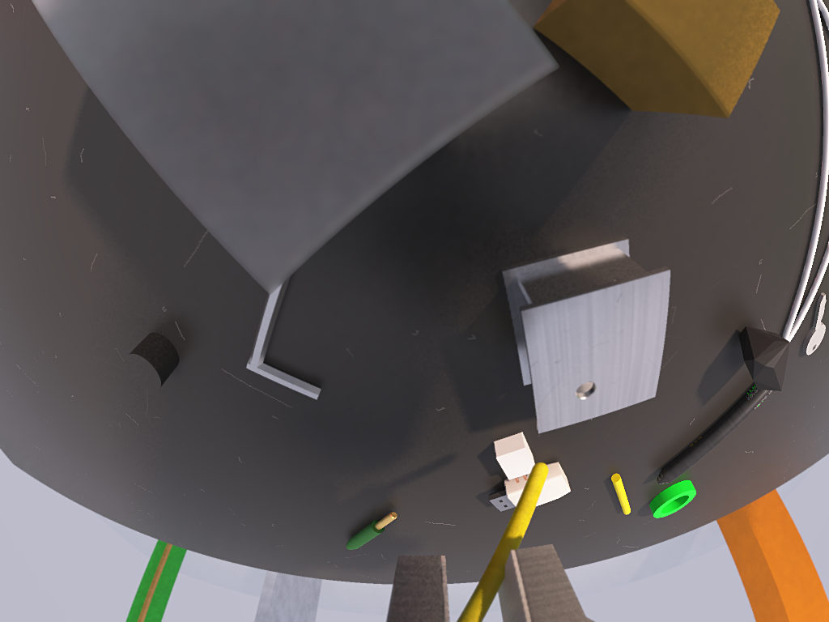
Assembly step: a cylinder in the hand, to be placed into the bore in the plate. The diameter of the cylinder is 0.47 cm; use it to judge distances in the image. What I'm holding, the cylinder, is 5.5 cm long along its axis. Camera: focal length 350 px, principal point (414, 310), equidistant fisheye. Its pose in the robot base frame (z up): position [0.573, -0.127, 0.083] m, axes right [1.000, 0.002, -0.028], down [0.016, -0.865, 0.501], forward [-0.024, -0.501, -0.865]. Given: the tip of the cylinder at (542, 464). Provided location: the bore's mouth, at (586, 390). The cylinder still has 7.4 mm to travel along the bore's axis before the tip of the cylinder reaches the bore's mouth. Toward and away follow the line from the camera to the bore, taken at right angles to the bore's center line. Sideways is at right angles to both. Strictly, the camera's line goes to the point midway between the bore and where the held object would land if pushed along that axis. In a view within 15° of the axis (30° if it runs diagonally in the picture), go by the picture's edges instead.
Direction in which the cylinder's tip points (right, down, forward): [0.51, -0.44, 0.74]
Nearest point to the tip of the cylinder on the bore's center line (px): (596, 410)
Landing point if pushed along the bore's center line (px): (536, 444)

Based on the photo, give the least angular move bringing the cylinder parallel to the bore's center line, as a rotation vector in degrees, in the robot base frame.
[0, 29, 0]

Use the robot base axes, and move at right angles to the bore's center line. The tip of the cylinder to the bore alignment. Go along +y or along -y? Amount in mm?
21 mm +y

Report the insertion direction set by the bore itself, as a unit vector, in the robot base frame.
[0.00, 0.00, -1.00]

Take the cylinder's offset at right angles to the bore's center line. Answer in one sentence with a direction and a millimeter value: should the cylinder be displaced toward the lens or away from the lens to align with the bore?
It should be displaced 14 mm toward the lens.

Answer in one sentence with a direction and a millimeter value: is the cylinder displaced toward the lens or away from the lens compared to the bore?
It is displaced 14 mm away from the lens.

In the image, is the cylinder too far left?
Yes

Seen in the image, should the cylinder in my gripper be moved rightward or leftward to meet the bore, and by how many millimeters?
Rightward, 18 mm

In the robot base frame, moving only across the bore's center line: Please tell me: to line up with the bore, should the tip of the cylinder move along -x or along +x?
+x
